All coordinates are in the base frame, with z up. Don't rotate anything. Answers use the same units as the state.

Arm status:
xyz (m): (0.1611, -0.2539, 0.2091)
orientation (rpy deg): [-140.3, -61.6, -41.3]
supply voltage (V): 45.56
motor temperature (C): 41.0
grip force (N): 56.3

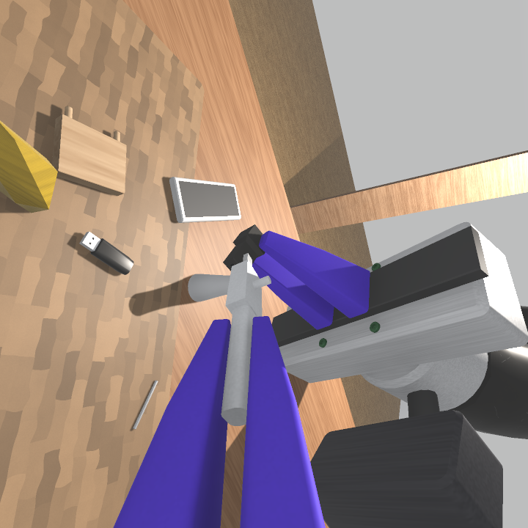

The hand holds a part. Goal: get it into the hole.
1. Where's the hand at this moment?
(0.1611, -0.2539, 0.2091)
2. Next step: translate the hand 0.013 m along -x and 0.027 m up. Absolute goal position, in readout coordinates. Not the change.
(0.1481, -0.2539, 0.2361)
